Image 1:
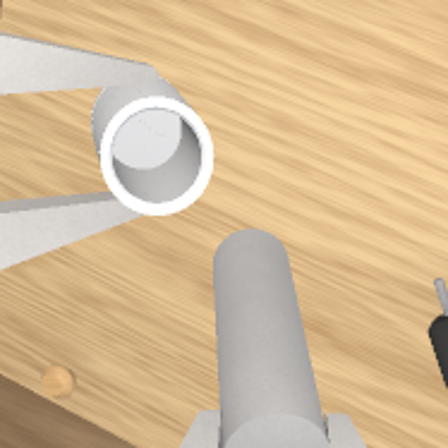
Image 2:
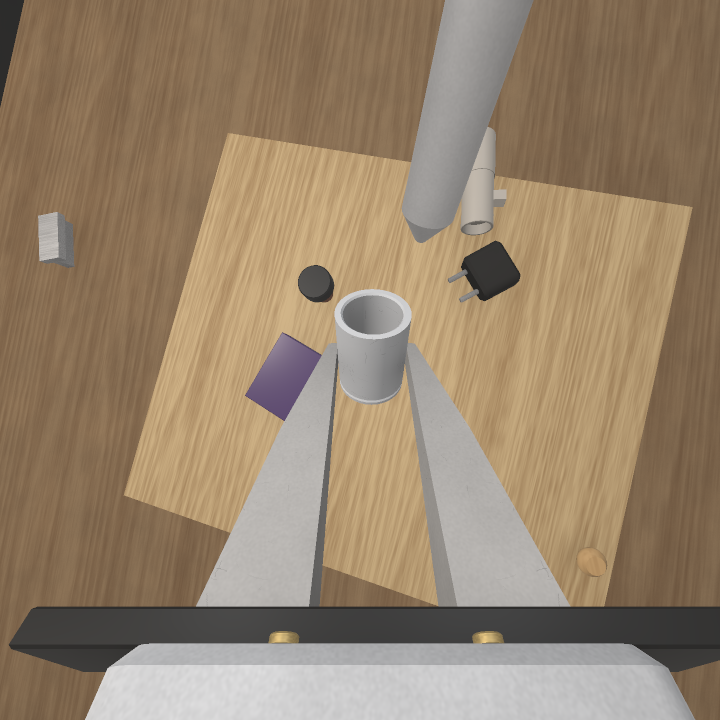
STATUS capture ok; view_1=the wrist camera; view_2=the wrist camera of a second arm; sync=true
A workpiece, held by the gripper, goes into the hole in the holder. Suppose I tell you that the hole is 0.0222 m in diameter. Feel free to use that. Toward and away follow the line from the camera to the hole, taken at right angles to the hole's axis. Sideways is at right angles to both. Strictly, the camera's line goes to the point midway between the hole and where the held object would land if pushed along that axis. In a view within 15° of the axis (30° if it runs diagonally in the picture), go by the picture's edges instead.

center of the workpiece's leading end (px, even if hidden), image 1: (248, 245)
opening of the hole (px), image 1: (157, 158)
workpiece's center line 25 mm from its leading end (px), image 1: (254, 294)
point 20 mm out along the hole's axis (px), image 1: (168, 180)
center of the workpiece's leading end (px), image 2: (420, 239)
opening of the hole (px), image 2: (373, 312)
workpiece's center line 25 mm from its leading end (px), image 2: (440, 167)
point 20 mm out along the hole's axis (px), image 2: (374, 263)
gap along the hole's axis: 18.3 mm
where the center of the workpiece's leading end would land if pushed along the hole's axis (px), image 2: (414, 282)
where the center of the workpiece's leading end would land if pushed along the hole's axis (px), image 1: (232, 222)

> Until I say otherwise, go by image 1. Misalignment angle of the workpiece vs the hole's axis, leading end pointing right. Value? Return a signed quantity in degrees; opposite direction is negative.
11

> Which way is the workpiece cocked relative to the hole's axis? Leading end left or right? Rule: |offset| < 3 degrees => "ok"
right

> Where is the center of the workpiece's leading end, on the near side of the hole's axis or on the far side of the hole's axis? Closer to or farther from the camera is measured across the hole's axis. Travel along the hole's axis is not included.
far side

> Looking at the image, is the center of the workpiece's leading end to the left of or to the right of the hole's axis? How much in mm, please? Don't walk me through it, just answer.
right, 8.2 mm

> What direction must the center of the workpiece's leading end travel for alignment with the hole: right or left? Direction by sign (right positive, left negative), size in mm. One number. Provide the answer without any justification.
-8.2

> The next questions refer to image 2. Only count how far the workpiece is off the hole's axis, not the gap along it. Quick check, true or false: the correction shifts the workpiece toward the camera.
True

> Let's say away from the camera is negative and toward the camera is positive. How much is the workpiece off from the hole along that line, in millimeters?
-20.7 mm
